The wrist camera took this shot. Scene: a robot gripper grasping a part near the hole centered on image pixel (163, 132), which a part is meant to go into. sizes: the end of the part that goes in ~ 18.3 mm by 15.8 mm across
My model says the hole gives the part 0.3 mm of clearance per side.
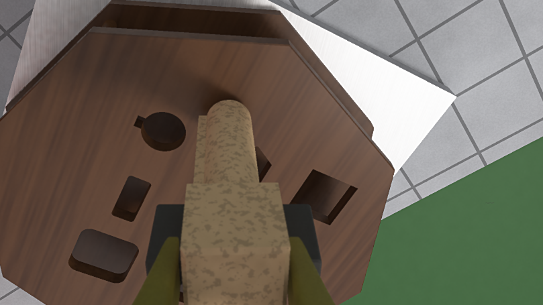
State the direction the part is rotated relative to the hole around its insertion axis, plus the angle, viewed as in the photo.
counterclockwise, 26°
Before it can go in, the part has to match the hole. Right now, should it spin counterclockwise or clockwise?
clockwise
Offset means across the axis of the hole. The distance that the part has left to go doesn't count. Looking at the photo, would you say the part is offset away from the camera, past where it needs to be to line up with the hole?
No
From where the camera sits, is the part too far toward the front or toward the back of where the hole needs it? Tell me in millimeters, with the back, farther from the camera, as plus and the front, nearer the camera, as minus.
-10 mm
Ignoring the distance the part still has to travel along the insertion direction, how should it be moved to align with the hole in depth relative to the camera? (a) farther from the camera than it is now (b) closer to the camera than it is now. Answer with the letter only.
a
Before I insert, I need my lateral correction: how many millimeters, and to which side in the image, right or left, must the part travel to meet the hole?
23 mm, left
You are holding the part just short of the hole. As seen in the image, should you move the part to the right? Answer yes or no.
No
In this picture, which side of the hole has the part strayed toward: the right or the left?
It has strayed toward the right.
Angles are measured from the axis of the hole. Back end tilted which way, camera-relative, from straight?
Toward the camera.
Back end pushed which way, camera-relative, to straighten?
Away from the camera.
